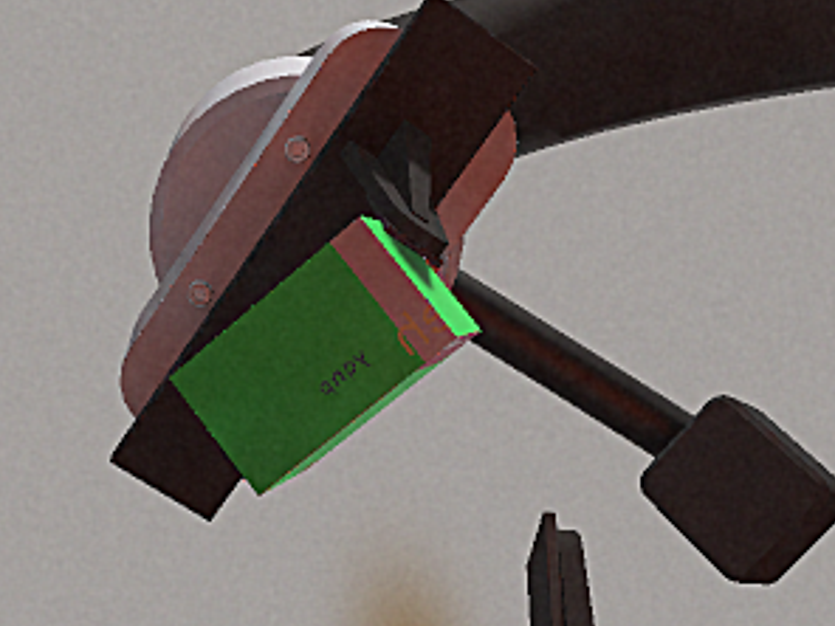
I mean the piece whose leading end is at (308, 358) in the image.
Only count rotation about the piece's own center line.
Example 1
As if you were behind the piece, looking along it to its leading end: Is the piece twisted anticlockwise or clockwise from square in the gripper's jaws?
anticlockwise
